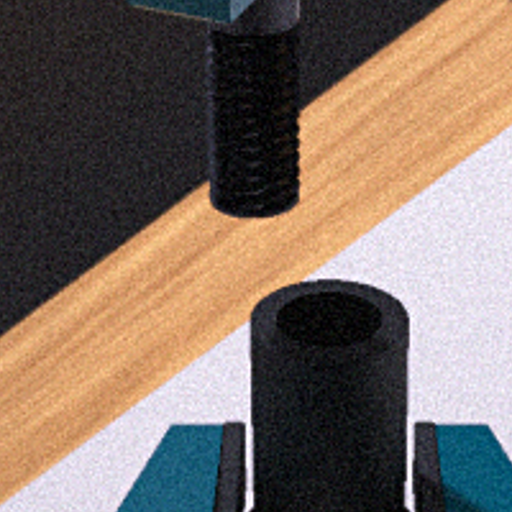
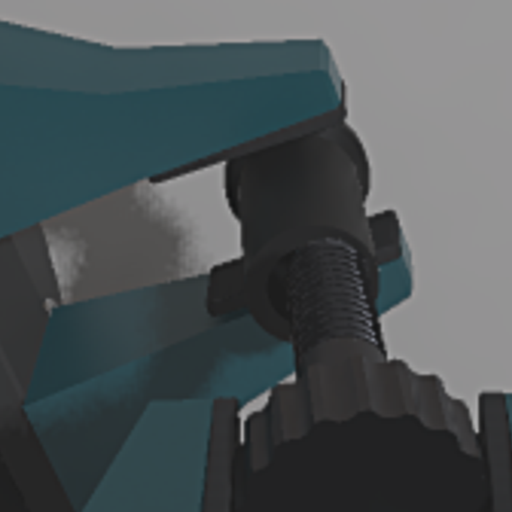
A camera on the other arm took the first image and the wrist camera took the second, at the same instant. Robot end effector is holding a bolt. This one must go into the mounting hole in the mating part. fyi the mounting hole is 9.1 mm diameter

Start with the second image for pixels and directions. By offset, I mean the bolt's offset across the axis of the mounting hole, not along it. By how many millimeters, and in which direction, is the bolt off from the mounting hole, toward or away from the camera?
6.8 mm toward the camera

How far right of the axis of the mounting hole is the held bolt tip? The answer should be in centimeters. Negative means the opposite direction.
0.15
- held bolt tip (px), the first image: (254, 200)
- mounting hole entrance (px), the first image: (329, 318)
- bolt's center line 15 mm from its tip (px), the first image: (251, 32)
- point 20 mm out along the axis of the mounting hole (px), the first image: (329, 97)
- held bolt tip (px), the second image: (326, 274)
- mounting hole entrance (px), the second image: (312, 286)
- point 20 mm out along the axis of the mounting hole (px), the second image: (329, 408)
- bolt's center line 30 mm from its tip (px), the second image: (360, 487)
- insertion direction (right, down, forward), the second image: [-0.09, -0.28, 0.96]
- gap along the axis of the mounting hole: 0.95 cm
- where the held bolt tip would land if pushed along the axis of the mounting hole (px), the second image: (318, 223)
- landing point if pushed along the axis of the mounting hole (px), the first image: (256, 300)
